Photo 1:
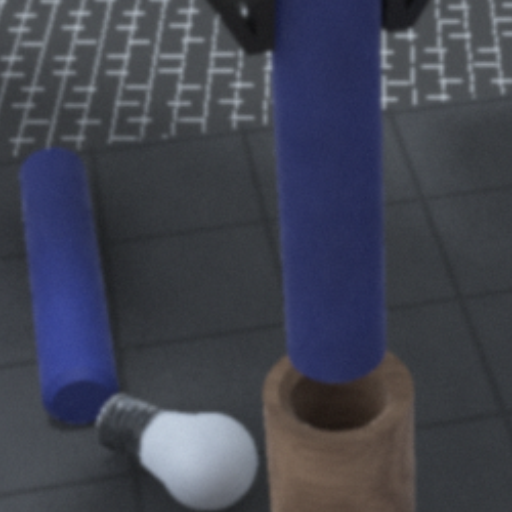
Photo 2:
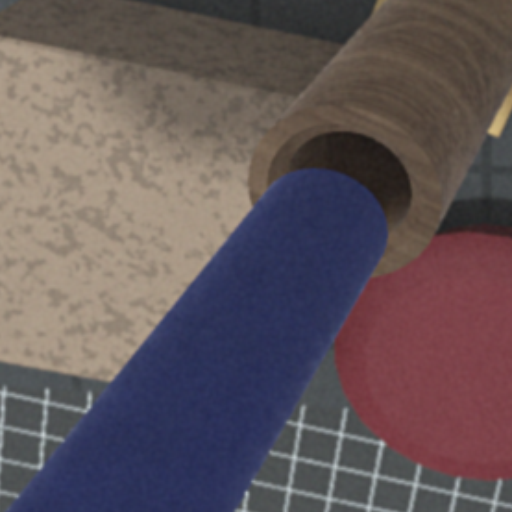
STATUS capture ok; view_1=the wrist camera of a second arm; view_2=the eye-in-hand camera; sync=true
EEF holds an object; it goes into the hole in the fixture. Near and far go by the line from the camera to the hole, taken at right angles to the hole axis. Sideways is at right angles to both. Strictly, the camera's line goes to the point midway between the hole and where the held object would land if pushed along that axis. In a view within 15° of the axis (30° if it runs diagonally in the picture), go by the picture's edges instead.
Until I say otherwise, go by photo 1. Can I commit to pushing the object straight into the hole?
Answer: Yes. It's lined up and straight, so slide it straight in.
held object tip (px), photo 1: [337, 357]
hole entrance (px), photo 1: [338, 389]
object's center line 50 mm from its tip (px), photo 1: [327, 105]
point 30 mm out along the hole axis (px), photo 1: [332, 248]
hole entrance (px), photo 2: [344, 194]
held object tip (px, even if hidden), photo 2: [327, 220]
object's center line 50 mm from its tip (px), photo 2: [156, 469]
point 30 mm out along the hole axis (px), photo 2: [261, 314]
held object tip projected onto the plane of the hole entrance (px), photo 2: [345, 194]
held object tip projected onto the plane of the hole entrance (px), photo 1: [338, 389]
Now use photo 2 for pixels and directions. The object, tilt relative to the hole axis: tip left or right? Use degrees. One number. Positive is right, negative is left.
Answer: 0
